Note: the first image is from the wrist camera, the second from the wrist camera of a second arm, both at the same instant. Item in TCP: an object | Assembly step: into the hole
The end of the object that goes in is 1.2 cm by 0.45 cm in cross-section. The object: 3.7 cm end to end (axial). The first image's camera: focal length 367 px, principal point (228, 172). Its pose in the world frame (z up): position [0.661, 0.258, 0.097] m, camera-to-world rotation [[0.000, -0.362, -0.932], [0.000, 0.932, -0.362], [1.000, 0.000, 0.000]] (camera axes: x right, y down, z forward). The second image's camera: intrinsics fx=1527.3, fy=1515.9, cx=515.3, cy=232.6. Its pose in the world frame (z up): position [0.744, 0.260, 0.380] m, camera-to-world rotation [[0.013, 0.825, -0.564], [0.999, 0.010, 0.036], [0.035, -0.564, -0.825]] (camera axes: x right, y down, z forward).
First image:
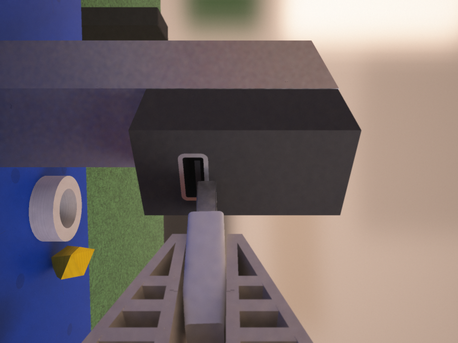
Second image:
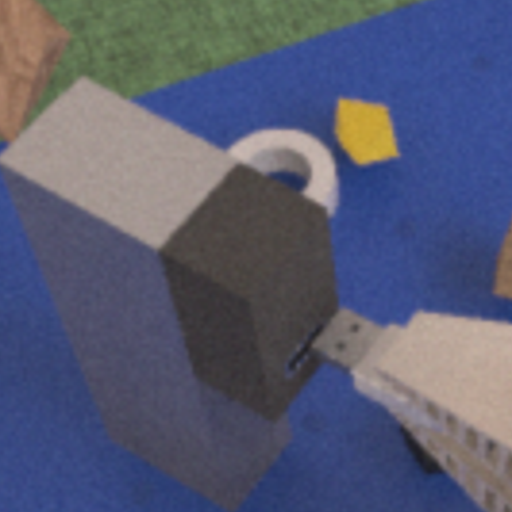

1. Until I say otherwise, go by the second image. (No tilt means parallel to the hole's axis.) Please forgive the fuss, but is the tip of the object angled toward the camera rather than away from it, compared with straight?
No
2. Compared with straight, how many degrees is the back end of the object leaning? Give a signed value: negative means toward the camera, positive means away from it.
-2°
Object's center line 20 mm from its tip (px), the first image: (206, 263)
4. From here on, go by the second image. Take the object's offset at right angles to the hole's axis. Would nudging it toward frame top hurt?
Yes
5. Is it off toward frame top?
Yes
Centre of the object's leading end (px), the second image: (327, 330)
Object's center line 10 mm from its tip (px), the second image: (365, 351)
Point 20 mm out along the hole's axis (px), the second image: (382, 390)
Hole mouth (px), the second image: (305, 347)
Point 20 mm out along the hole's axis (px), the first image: (186, 238)
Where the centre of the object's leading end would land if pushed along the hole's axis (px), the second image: (316, 325)
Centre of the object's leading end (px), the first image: (207, 199)
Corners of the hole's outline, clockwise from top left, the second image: (321, 321), (323, 332), (290, 374), (288, 363)
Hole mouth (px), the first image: (194, 178)
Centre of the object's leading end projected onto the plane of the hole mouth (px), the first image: (208, 192)
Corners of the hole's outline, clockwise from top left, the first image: (182, 157), (203, 157), (205, 197), (186, 197)
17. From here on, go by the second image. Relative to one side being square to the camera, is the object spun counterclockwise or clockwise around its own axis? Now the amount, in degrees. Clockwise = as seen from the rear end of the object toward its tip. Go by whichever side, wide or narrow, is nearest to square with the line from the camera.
Unclear from this view: probably between 45° clockwise and 13° clockwise. I'd look again from closer, or from another side.
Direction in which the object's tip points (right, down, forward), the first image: [-0.04, -0.60, 0.80]
